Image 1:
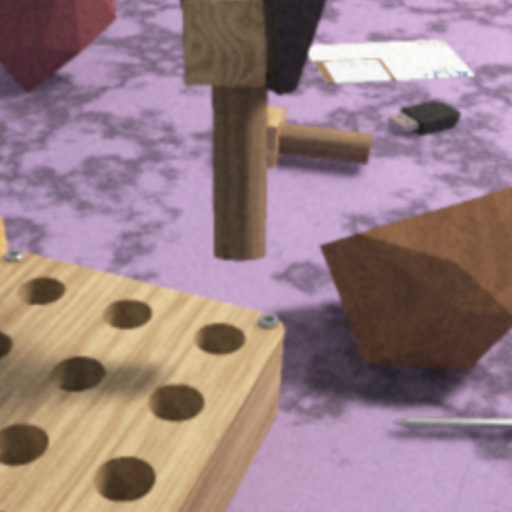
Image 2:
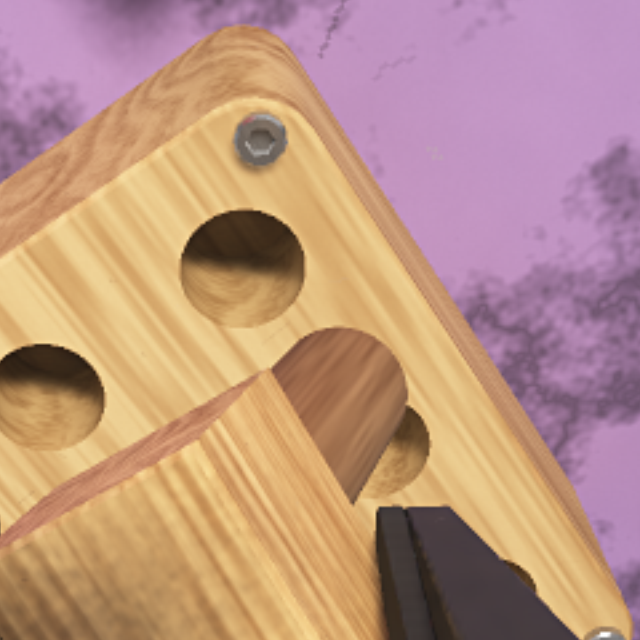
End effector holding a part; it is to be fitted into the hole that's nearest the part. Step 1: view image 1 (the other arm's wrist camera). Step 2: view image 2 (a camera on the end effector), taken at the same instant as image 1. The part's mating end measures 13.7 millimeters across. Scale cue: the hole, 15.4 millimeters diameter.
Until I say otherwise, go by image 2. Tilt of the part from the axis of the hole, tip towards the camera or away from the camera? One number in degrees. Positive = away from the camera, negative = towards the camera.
13.7

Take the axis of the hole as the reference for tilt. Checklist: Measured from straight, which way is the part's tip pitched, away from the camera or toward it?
The tip is pitched 13.7° away from the camera.

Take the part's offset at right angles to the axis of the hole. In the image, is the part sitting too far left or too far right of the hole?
Right

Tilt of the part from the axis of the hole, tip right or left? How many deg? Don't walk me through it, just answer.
15.7° right

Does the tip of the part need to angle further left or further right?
Further left
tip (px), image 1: [239, 255]
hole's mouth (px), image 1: [219, 338]
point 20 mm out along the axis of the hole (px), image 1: [220, 281]
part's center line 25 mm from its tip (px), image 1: [239, 156]
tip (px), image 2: [340, 392]
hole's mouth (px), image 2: [242, 270]
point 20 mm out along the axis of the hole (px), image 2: [250, 340]
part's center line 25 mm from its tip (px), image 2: [282, 470]
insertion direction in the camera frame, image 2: [-0.01, -0.55, 0.84]
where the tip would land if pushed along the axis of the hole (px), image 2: [314, 267]
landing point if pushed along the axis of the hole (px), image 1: [236, 354]

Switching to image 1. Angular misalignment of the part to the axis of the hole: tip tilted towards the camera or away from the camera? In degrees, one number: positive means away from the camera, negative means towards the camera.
-20.7

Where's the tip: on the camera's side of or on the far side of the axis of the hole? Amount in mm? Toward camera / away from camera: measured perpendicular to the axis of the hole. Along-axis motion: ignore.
7 mm to the camera's side

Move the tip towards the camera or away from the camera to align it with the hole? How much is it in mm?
7 mm away
